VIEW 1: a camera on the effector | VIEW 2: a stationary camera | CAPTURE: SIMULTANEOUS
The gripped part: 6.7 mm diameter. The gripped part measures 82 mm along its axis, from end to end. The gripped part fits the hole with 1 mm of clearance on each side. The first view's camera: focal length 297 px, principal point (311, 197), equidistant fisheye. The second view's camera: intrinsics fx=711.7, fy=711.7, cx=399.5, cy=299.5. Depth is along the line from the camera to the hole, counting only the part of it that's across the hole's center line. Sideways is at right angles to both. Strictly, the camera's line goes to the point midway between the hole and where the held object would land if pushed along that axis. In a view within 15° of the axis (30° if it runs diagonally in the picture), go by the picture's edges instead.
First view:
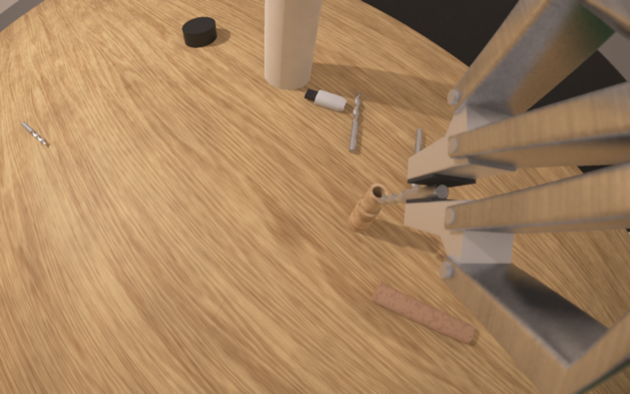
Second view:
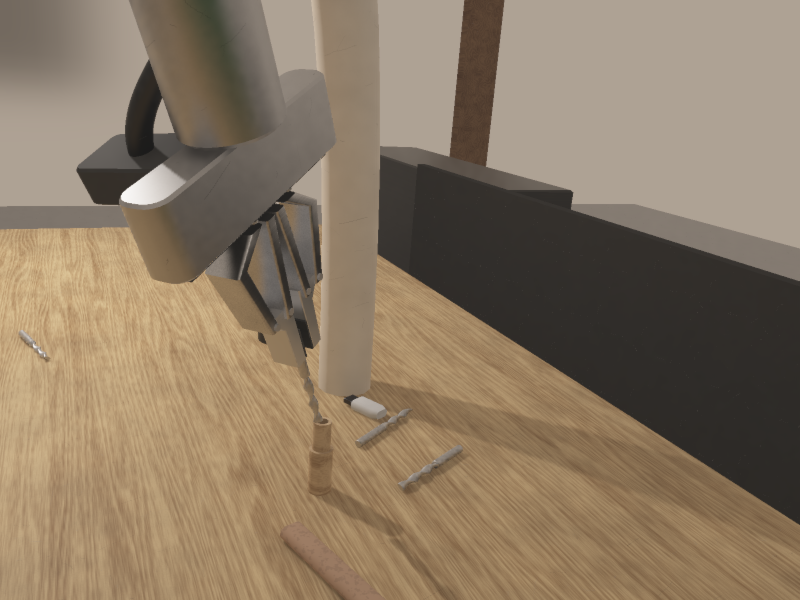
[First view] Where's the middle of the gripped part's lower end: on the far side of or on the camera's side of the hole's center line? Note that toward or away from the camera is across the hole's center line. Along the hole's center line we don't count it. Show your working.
The first view: lower end at (382, 199), hole at (378, 192)
The second view: lower end at (318, 420), hole at (322, 421)
Let g be the gap along the axis, d the offset away from the first view's camera, and s the offset to the right in the first view
s ≈ 4.5 mm
In the first view it looks -2.8 mm out along the axis: 0.55 g + 0.84 d - 0.02 s = -2.8
In the second view it looks 0.1 mm out along the axis: 0.89 g + 0.21 d - 0.41 s = 0.1
Solving: g = 3.5 mm, d = -5.5 mm
Answer: camera's side

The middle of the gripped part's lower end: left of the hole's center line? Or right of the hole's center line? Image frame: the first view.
right

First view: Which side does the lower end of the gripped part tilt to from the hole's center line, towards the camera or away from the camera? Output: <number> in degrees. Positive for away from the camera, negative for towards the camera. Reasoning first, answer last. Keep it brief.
Lower end at (382, 199)
50 mm back along its center line: (411, 195)
If it were straight, that would be at (412, 156)
The difference has a component of 27.2 px towards the camera
At about 1.55 px/mm, that's 27.2 / 1.55 = 17.5 mm
Its back end leans asin(17.5 / 50) = 20° that way, so its lower end points away from the camera
Answer: +20

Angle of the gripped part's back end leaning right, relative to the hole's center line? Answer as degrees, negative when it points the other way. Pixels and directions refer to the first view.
+12
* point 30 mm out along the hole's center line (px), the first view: (394, 168)
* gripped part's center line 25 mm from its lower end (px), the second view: (311, 396)
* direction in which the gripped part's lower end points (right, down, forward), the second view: [0.12, 0.78, 0.62]
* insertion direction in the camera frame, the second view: [-0.08, 0.95, 0.30]
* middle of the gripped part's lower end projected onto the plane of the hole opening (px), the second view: (318, 425)
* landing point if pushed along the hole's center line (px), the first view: (380, 201)

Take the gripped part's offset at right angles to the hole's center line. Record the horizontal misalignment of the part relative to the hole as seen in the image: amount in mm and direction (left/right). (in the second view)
3.0 mm left

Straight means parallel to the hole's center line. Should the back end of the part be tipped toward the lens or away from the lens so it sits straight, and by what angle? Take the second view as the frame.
Away from the lens, 20°
